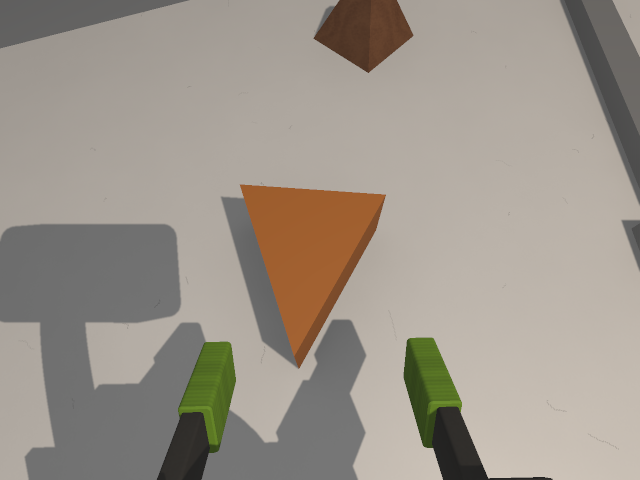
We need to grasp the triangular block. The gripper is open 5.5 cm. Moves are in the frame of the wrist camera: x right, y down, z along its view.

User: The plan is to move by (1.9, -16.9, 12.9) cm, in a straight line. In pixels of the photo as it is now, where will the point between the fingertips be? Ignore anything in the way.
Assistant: (349, 40)

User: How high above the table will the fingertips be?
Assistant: -0.1 cm

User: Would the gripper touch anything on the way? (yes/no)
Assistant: yes

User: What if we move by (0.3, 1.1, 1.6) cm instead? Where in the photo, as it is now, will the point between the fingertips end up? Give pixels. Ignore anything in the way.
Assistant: (329, 376)

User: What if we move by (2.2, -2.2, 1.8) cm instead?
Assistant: (379, 286)
